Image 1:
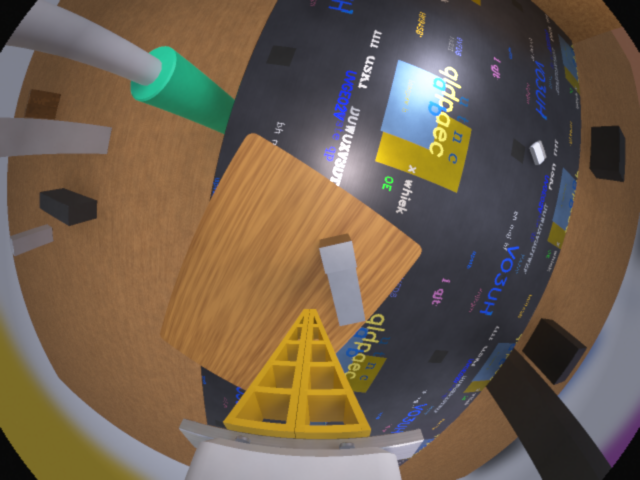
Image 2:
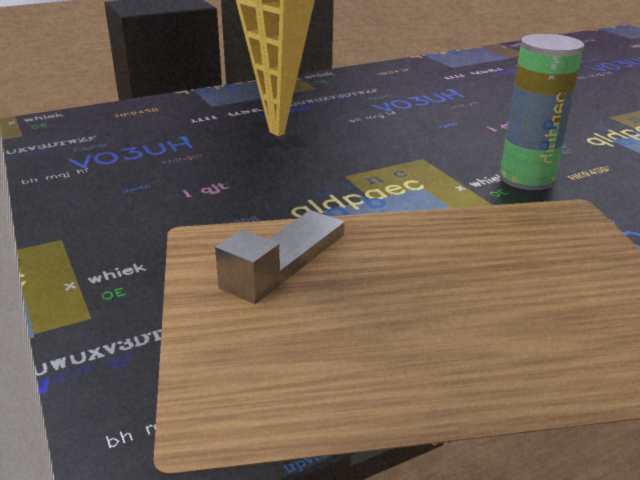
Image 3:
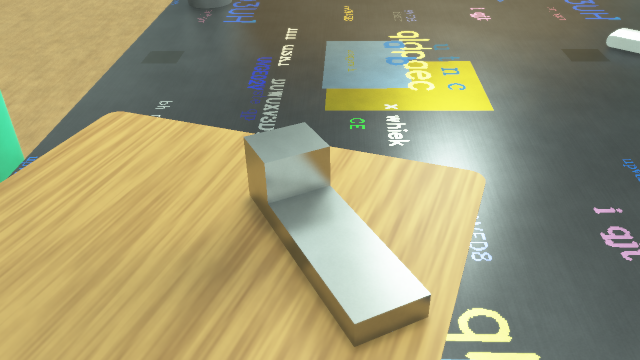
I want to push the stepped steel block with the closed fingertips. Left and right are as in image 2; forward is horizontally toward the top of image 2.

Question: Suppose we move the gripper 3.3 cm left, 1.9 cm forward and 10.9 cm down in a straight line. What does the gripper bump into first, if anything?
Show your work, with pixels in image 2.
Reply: Path of the gripper's tip: (276, 133) to (236, 260)
Height above the table: 12.9 cm to 2.0 cm
After 9.8 cm, a finger hits the stepped steel block at (239, 244).
Answer: The stepped steel block
